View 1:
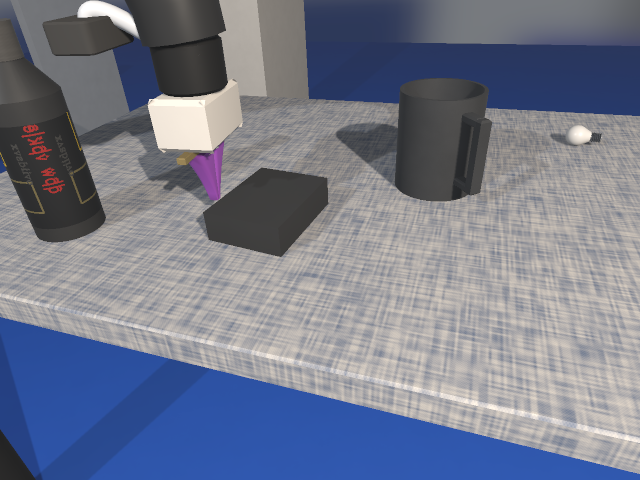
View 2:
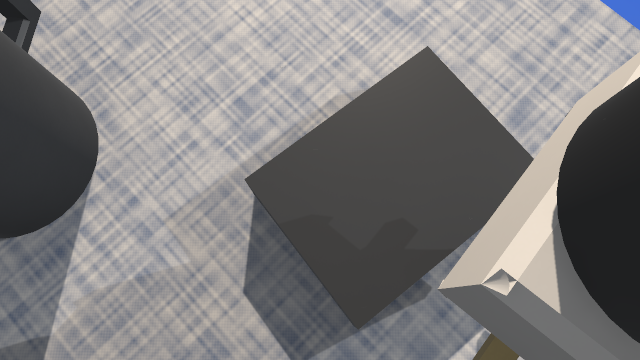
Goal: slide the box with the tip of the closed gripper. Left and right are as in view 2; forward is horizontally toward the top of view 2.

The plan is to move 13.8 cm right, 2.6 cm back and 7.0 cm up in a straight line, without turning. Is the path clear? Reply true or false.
false
